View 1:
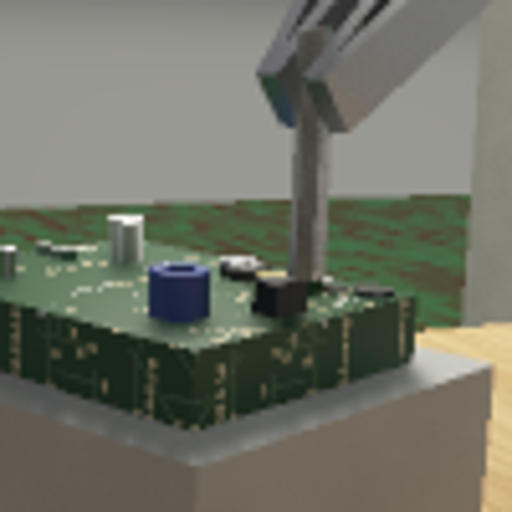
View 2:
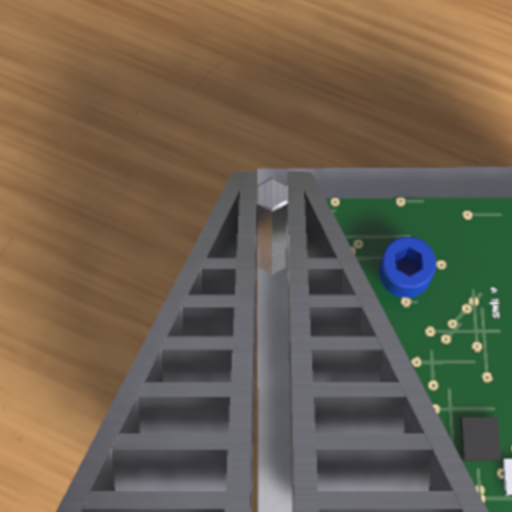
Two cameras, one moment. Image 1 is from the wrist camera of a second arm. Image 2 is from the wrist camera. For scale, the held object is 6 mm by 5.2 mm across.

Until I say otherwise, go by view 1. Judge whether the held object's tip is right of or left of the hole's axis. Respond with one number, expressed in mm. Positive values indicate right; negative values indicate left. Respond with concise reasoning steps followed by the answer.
Leading end at (305, 279), hole at (179, 268)
Gap along the axis ≈ 2.5 mm
Pushed straight in, it lands at (305, 294)
Its miss has a component of 126.3 px right
Scale that way ≈ 5.94 px/mm
Offset = 126.3 / 5.94 = 21.3 mm
So: 21.3

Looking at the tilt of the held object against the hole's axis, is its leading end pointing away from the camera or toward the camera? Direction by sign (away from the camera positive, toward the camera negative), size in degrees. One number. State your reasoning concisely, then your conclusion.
If it were straight, the held object would be seen about 79° from end-on
It's seen about 79° from end-on
Its back end leans 79 - 79 = 0°
So: 0

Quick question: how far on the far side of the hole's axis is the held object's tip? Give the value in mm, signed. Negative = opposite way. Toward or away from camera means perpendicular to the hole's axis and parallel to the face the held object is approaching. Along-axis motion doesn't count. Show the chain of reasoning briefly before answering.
View 1: leading end at (305, 279), hole at (179, 268)
View 2: leading end at (271, 260), hole at (409, 261)
Let g be the gap along the axis, d the offset away from view 1's camera, and s the offset to the right in view 1
s ≈ 21.3 mm
In view 1 it looks -1.1 mm out along the axis: 0.98 g + 0.19 d - 0.01 s = -1.1
In view 2 it looks -25.2 mm across the axis (right is positive): 0.89 d - 0.45 s = -25.2
Solving: g = 2.5 mm, d = -17.5 mm
So: -17.5

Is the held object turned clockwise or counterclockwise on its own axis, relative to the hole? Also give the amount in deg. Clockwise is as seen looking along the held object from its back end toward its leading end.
0°

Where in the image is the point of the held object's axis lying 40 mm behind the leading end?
(317, 31)

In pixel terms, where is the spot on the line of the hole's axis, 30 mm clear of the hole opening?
(185, 97)

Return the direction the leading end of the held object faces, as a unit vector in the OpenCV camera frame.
[-0.04, 0.98, 0.18]

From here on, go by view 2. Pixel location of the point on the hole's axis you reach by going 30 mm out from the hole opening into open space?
(427, 214)

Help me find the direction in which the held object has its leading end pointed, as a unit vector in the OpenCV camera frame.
[0.00, 0.38, 0.92]

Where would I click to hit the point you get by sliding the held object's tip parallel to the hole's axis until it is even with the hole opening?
(271, 264)
